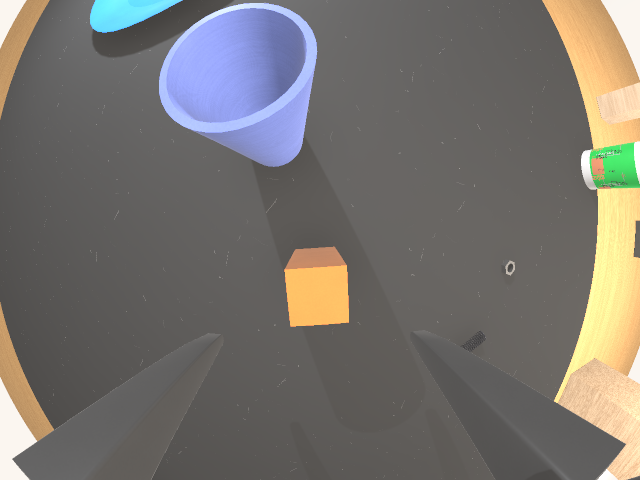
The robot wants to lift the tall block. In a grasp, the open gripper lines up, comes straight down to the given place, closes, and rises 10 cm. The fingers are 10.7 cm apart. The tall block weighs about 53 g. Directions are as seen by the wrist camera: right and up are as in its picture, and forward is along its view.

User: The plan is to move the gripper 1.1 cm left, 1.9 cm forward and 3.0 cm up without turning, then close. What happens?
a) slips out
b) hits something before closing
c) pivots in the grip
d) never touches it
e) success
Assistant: e

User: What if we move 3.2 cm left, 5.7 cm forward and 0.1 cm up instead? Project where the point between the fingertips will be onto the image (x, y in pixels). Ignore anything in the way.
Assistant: [276, 310]
